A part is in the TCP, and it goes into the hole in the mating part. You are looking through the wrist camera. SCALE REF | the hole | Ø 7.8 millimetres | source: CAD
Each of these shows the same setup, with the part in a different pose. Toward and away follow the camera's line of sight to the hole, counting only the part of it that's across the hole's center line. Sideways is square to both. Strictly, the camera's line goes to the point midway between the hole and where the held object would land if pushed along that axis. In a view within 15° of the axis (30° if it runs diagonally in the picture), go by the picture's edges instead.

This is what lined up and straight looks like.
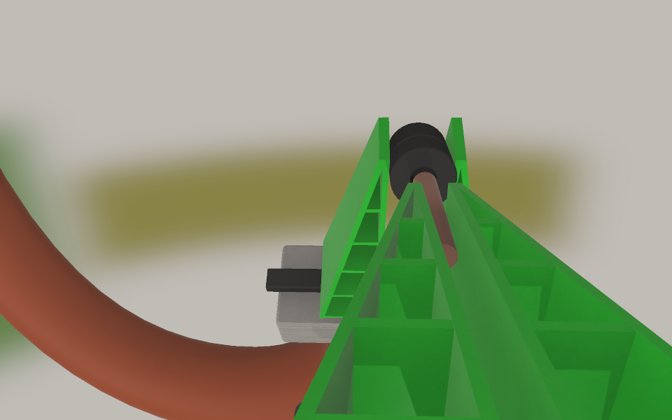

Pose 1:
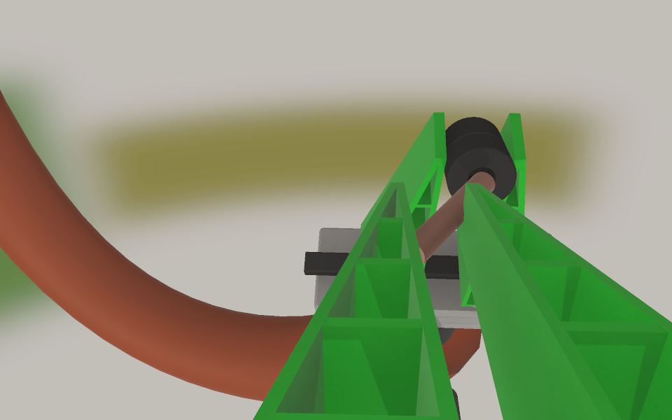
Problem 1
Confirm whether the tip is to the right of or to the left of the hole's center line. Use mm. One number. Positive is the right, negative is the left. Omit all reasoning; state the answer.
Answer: 0
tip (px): (483,182)

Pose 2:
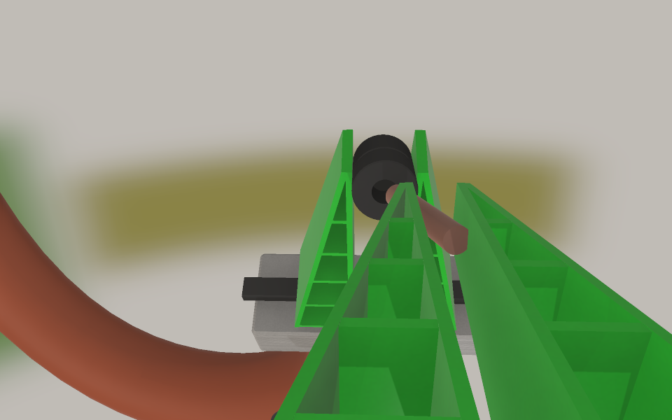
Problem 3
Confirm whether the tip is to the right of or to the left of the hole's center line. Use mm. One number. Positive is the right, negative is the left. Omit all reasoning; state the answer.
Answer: 3
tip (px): (396,195)

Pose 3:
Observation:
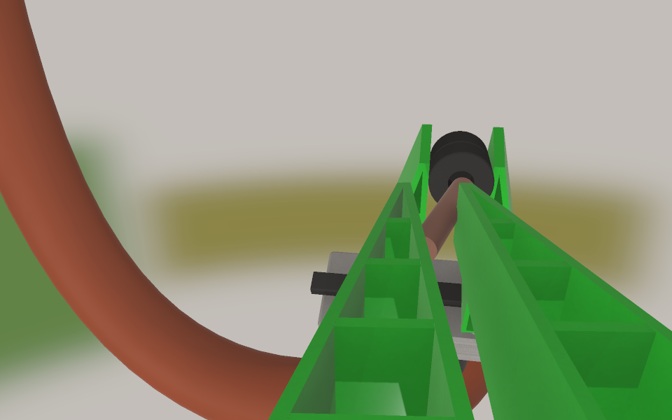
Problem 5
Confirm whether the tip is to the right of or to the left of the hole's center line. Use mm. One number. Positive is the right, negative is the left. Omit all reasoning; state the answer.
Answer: 0
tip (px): (462,188)

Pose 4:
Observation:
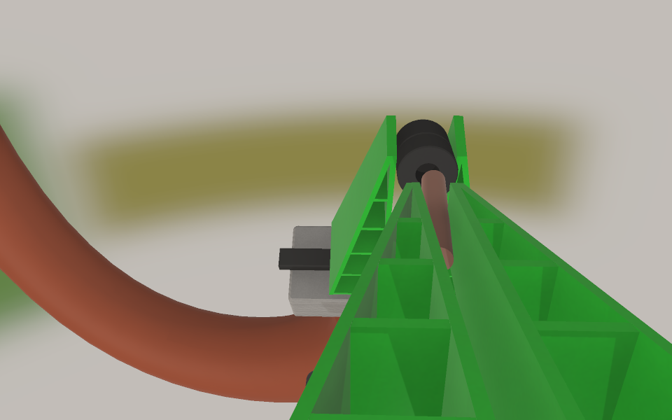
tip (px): (433,180)

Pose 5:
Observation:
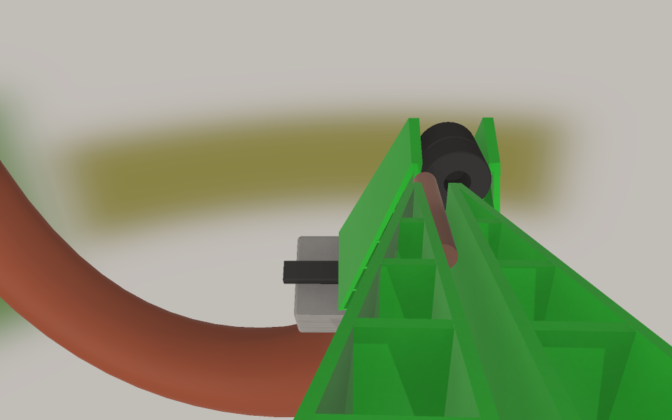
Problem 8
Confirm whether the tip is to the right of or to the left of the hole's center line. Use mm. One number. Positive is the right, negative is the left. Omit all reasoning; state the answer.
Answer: -9
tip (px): (424,182)

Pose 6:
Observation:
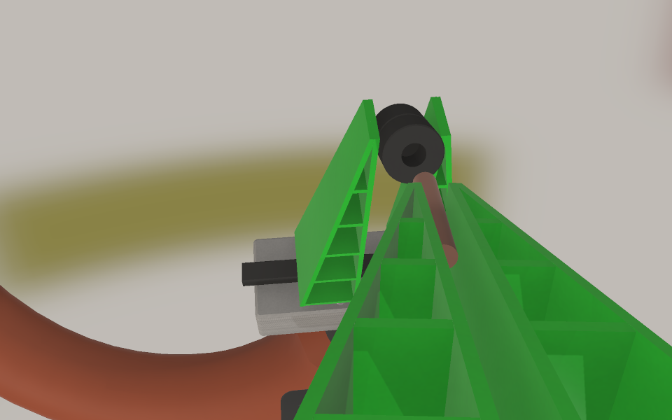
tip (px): (424,182)

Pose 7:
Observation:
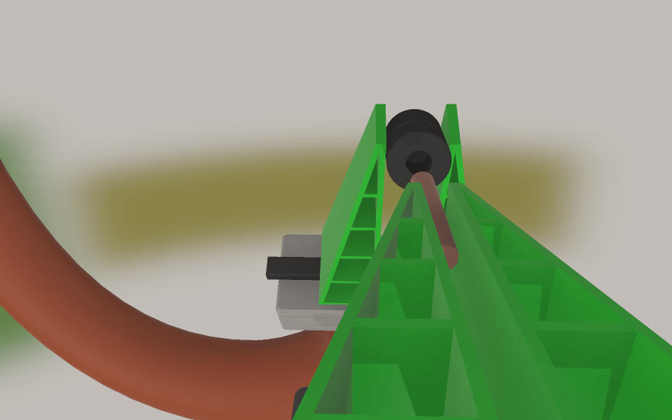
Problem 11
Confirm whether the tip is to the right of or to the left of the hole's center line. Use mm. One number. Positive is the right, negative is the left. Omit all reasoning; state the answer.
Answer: 0
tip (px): (422,182)
